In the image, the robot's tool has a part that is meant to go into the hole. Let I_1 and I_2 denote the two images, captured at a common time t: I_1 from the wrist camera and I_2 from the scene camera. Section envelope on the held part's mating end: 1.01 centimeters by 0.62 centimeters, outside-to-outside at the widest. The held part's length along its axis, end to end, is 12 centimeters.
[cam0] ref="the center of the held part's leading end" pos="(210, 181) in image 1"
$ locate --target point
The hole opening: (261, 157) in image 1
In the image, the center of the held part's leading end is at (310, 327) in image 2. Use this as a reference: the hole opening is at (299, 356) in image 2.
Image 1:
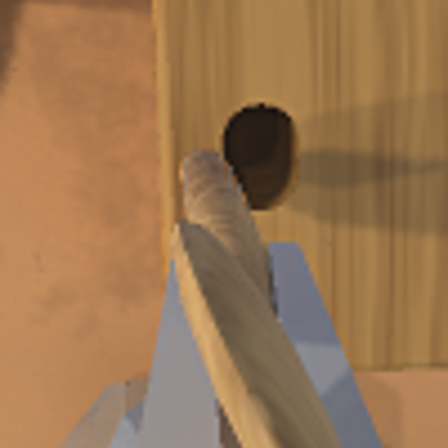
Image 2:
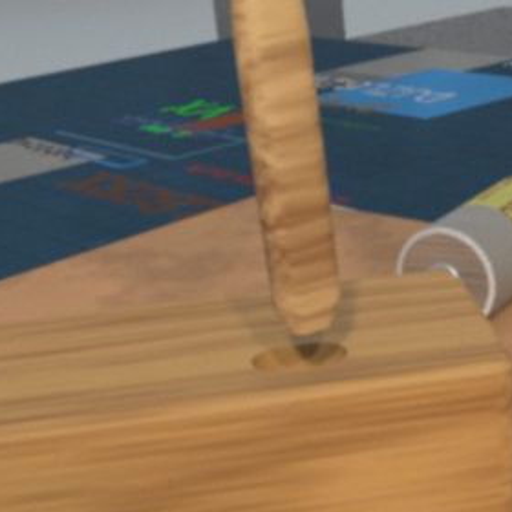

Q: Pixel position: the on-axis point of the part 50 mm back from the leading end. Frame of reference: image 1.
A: (233, 260)
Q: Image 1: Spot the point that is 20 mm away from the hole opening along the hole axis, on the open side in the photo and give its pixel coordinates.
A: (272, 185)
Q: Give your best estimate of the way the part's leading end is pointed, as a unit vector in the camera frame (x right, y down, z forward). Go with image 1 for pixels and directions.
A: [-0.03, -0.25, 0.97]
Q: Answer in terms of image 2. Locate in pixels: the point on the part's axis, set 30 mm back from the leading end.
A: (281, 108)
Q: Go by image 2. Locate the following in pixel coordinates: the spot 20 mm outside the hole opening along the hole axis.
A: (283, 221)
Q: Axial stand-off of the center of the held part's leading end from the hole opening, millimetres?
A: 6.6 mm
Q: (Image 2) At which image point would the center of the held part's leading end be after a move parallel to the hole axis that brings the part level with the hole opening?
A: (315, 371)
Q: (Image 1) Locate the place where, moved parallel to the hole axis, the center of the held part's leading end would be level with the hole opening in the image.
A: (208, 172)
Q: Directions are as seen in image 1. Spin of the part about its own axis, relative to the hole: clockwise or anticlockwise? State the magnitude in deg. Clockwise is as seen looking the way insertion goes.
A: Anticlockwise, 27°
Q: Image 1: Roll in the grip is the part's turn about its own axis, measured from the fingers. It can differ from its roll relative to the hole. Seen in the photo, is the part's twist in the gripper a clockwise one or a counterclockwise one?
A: It's a counterclockwise twist.
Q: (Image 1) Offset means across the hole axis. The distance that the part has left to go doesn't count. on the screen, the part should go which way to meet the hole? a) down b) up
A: b
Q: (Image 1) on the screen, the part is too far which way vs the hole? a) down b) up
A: a
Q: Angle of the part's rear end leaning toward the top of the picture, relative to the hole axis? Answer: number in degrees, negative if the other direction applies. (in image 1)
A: +1
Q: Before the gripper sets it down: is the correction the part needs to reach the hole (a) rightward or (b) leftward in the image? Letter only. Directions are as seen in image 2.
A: b
